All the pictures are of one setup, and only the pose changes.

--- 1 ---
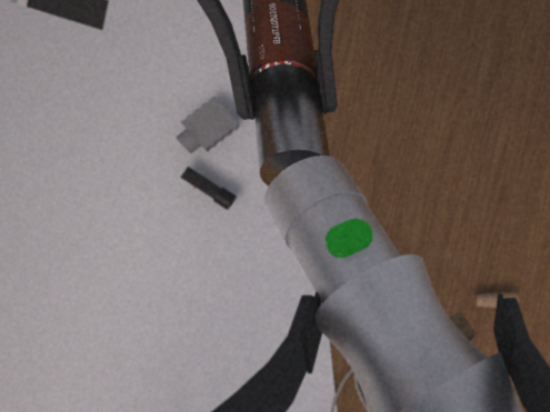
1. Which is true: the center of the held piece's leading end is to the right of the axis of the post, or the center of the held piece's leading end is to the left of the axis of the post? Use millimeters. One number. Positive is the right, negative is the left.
2
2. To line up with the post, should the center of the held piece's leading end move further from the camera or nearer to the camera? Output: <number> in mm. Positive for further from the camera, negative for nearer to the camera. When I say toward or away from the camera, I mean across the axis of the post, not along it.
1

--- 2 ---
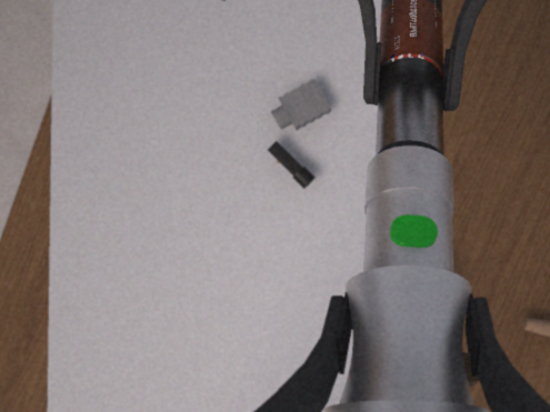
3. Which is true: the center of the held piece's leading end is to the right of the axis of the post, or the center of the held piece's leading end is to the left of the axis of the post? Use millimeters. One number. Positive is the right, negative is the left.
0
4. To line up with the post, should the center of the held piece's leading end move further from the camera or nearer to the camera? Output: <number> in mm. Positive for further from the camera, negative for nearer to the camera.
0

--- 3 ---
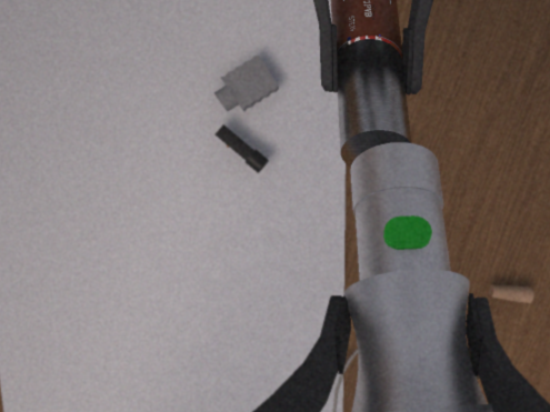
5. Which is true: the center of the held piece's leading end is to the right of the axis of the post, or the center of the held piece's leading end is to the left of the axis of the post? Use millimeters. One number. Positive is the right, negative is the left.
5
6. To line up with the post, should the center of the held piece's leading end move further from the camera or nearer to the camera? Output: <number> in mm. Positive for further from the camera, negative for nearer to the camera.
-2

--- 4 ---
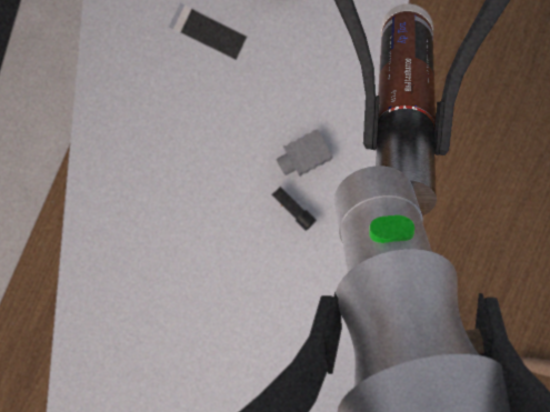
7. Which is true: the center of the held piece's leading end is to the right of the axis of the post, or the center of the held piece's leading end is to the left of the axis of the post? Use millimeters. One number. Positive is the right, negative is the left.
-10
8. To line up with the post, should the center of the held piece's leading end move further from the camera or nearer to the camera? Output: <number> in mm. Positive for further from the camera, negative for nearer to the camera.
5

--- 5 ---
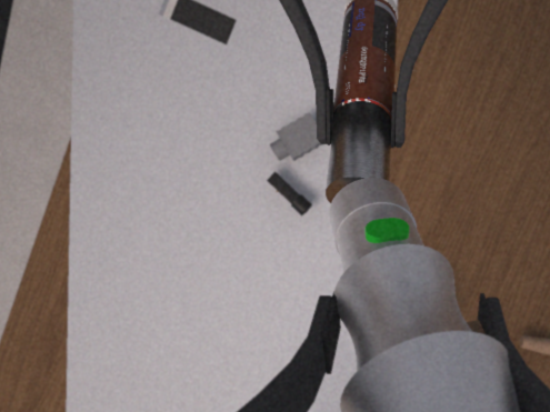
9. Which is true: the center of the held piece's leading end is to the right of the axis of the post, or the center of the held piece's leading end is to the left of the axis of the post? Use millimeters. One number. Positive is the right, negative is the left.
4

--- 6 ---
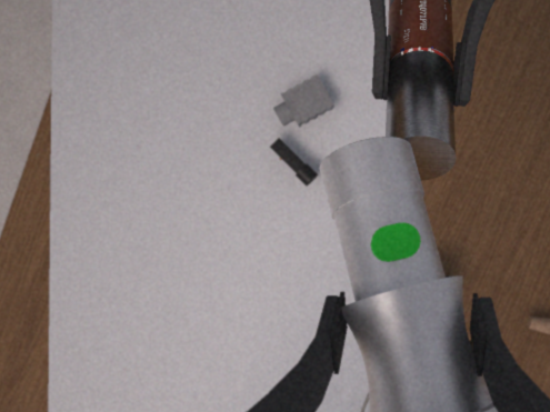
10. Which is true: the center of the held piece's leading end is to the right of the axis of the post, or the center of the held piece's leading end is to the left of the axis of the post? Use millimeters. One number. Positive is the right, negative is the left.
-16
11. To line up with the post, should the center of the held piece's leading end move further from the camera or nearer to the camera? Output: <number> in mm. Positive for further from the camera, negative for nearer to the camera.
8

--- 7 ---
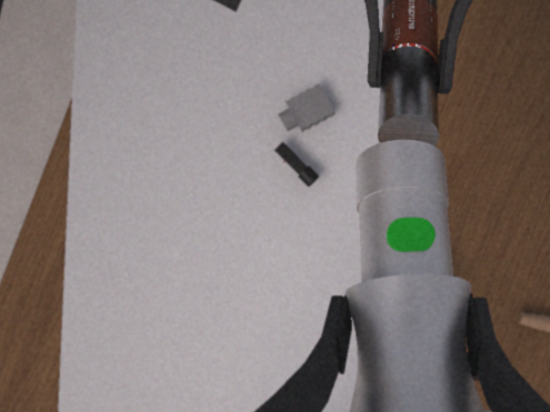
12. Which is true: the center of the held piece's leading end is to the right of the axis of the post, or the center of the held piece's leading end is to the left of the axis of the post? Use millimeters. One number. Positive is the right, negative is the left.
-2
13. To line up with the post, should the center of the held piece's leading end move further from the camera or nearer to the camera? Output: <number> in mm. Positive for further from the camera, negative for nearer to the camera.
17

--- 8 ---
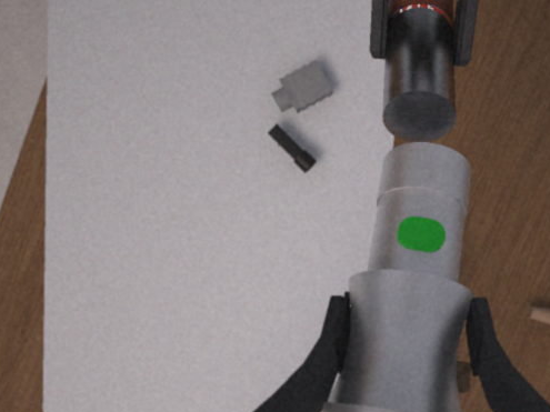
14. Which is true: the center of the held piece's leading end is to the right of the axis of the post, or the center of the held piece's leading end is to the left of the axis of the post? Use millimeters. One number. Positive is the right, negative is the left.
2
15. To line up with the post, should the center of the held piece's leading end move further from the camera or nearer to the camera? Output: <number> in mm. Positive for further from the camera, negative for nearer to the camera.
-9
